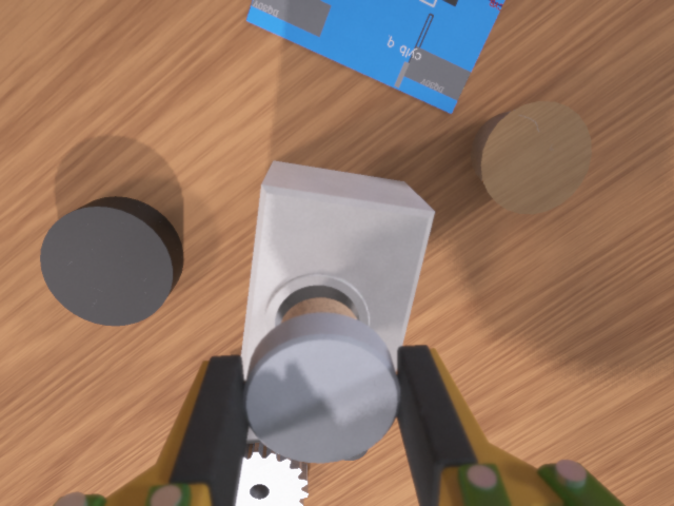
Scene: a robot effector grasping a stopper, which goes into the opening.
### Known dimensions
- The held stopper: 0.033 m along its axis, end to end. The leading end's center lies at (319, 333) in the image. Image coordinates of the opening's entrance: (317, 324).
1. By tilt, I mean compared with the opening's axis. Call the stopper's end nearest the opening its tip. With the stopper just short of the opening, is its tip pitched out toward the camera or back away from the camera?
Out toward the camera

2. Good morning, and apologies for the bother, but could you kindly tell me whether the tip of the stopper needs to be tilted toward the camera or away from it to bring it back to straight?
Away

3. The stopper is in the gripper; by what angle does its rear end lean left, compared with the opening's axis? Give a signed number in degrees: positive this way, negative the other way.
-0.1

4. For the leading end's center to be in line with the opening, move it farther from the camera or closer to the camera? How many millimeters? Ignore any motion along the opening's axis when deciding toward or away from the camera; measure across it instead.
2 mm farther
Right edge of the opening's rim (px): (359, 322)
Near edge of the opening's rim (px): (315, 285)
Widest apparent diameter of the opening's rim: 85 px
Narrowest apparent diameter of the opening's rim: 75 px
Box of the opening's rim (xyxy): [274, 285, 359, 360]
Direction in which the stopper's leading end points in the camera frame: [-0.06, -0.36, 0.93]
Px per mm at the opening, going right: 3.0
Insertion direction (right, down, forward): [-0.06, -0.33, 0.94]
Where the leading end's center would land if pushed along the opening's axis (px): (318, 318)
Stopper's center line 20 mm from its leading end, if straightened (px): (320, 370)
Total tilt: 1.9 degrees
